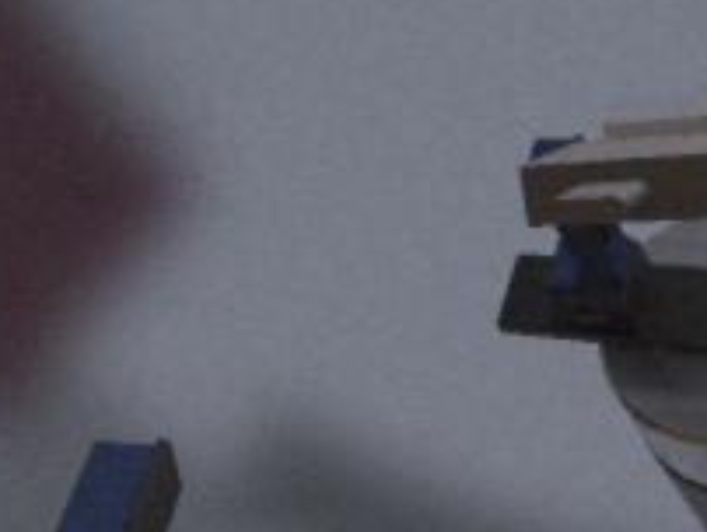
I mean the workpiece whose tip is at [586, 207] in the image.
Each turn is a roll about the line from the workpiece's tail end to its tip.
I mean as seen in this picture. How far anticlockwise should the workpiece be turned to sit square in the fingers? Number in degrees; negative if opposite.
-6

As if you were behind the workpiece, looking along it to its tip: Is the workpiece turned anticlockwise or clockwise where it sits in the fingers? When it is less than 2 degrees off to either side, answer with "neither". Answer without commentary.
clockwise

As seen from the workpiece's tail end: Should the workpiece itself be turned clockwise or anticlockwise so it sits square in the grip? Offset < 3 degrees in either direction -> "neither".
anticlockwise

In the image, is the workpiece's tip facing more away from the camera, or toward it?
toward
